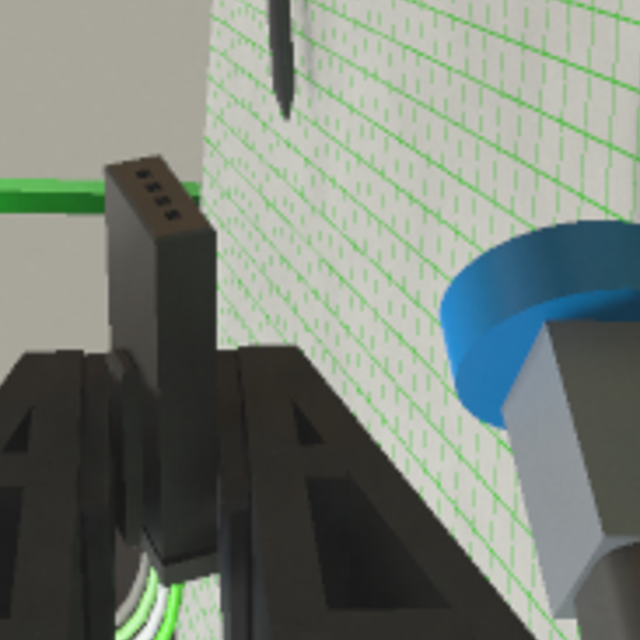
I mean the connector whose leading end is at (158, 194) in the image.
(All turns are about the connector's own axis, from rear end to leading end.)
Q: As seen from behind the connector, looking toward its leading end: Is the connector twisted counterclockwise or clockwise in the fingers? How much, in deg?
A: clockwise, 19 deg
